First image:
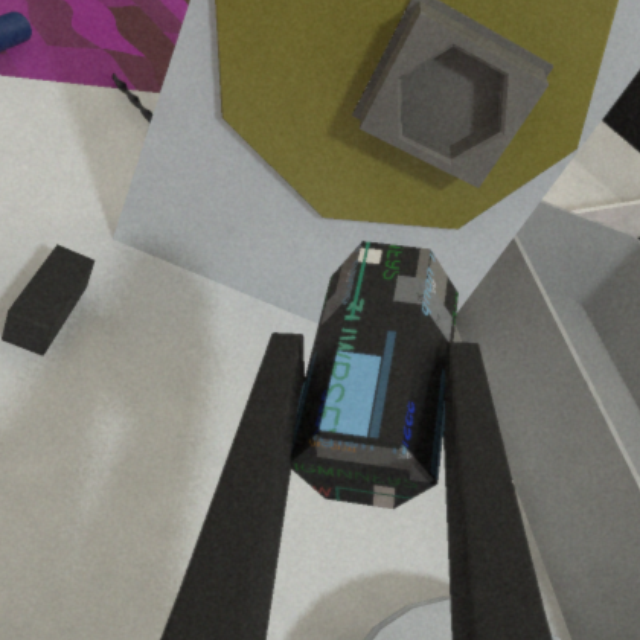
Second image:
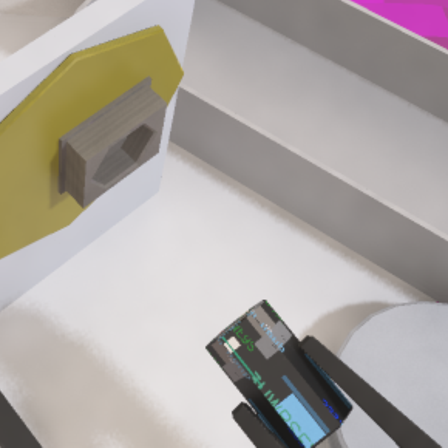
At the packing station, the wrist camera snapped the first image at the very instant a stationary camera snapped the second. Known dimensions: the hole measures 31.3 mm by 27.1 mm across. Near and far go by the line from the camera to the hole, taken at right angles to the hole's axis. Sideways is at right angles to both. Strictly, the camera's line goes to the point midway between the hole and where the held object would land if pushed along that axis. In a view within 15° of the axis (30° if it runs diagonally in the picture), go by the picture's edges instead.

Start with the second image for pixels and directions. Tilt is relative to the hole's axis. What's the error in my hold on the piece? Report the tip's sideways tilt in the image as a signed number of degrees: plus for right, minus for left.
6°

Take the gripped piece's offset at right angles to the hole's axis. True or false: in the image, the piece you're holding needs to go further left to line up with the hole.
False

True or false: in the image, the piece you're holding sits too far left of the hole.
True

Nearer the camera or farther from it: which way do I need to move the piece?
Nearer the camera.

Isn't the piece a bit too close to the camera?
No

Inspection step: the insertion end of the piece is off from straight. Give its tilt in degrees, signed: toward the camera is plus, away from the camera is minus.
12°

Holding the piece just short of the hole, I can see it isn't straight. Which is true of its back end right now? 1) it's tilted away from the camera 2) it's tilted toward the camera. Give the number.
1

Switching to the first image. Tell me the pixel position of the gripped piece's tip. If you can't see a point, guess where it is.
(394, 282)

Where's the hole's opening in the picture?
(451, 107)

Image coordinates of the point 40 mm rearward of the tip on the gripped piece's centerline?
(364, 449)

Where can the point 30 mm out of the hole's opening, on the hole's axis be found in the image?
(457, 158)

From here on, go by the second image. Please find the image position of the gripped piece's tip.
(234, 322)

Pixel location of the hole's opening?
(124, 156)

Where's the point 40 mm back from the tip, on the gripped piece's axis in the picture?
(312, 419)

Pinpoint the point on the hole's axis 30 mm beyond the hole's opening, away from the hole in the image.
(181, 213)

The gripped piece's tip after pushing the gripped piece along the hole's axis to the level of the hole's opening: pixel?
(105, 190)

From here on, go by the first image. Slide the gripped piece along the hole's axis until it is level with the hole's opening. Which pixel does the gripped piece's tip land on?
(397, 141)

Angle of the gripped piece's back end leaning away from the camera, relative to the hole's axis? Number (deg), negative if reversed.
+11

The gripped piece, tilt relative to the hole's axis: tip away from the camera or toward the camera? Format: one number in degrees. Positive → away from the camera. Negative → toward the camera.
-11

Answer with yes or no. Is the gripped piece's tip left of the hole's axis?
yes

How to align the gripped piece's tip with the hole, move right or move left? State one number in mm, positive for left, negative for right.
-15.1
